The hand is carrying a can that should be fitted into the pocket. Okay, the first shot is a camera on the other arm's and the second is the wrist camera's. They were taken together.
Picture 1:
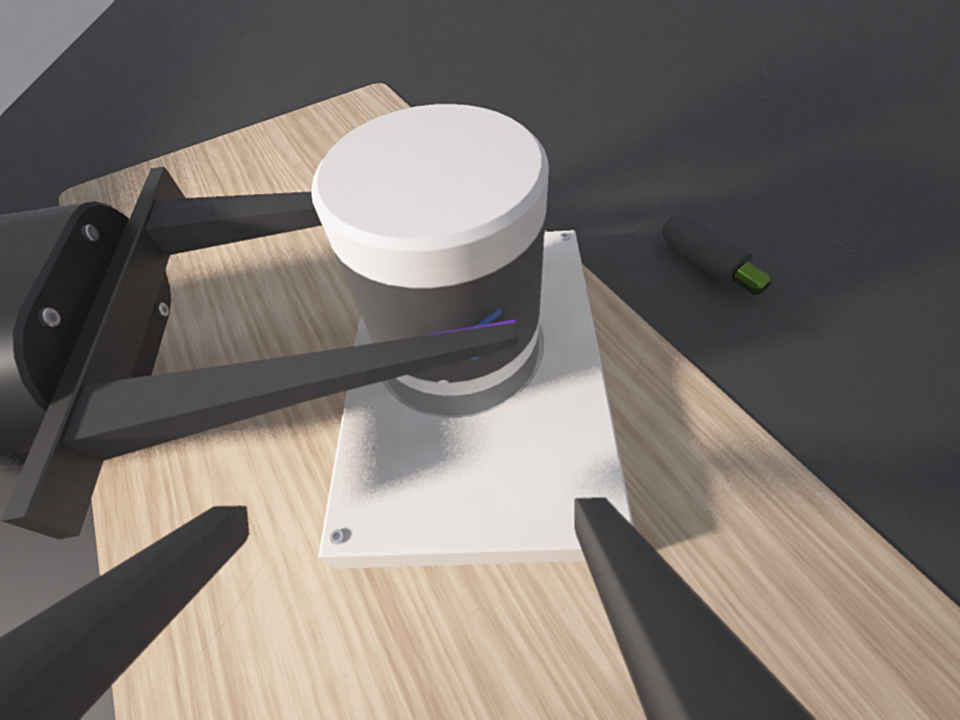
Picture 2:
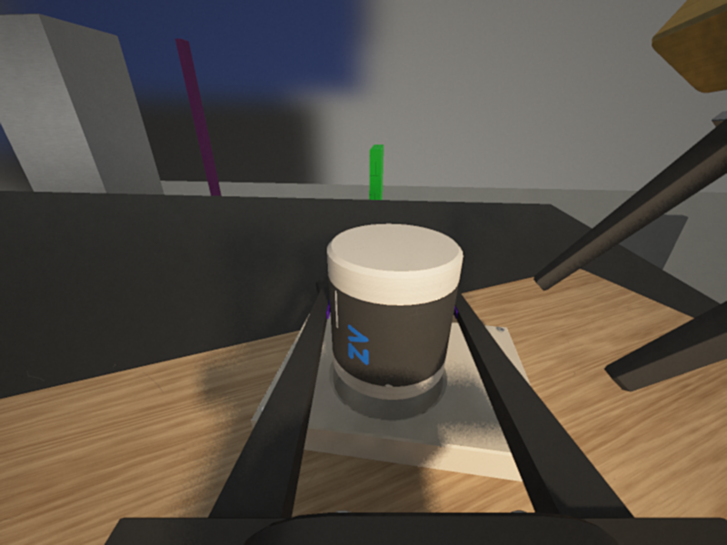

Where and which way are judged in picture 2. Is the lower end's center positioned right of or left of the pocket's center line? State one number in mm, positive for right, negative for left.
0.0

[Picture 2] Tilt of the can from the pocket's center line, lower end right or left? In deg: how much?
0°

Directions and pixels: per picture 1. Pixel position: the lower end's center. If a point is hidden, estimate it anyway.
(456, 327)

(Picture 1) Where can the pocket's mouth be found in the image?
(458, 342)

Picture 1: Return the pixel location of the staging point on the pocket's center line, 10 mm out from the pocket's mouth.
(456, 326)

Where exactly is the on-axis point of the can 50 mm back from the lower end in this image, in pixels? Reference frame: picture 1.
(438, 222)

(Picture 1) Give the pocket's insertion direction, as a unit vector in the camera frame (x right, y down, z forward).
[0.07, 0.57, 0.82]

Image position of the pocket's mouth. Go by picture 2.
(387, 370)

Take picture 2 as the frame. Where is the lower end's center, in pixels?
(388, 357)

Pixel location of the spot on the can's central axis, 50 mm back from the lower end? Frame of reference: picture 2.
(392, 280)

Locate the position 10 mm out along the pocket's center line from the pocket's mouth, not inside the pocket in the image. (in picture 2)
(388, 357)

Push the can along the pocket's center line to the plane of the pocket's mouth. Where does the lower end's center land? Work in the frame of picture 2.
(387, 370)

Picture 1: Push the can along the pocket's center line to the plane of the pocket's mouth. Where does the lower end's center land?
(459, 342)
